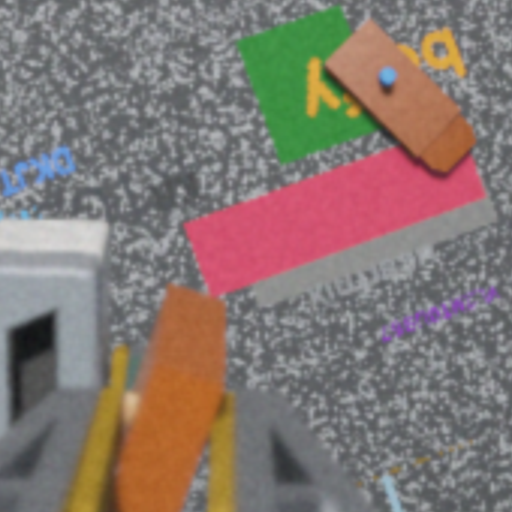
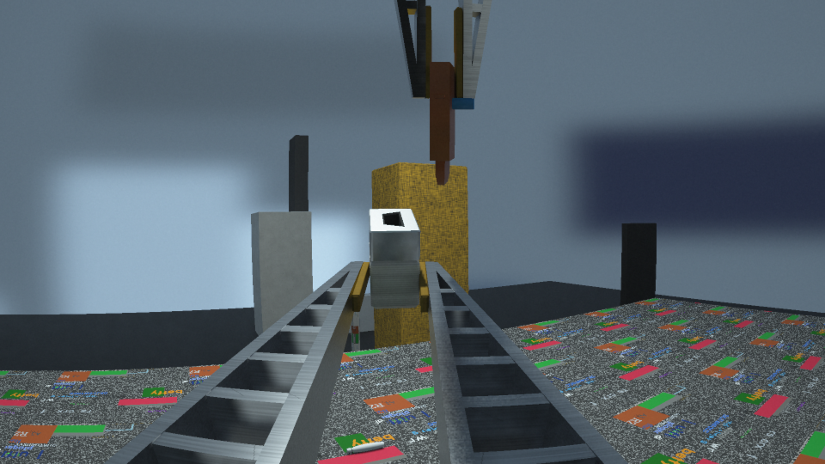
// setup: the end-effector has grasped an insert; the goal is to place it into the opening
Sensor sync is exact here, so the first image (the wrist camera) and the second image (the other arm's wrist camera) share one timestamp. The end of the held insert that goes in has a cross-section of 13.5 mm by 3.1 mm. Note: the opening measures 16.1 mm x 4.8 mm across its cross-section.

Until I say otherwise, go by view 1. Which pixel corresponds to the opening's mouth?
[32, 381]
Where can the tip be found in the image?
[176, 340]
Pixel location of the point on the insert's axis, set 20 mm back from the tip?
[169, 395]
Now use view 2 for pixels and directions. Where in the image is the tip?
[442, 183]
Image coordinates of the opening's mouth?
[392, 218]
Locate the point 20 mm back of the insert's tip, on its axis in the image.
[442, 119]
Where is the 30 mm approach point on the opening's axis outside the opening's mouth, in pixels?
[392, 117]
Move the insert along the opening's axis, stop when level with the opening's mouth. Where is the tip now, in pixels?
[441, 211]
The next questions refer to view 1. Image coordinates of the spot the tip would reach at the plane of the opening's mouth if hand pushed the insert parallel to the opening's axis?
[179, 314]
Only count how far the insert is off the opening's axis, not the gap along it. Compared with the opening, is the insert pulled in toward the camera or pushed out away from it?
Pulled in
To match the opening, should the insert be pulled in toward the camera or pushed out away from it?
Pushed out
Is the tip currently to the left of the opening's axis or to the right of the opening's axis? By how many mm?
14.2 mm right
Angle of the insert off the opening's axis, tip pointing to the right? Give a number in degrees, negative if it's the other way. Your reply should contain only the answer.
+1
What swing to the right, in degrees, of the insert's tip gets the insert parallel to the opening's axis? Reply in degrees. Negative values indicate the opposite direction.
-1
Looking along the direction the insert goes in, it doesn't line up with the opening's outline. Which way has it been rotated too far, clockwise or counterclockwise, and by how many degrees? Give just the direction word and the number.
clockwise 17
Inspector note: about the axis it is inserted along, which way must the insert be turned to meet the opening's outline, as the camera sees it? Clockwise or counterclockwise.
counterclockwise
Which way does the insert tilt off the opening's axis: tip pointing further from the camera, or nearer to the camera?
Further
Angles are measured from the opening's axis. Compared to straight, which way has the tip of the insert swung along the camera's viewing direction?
Away from the camera
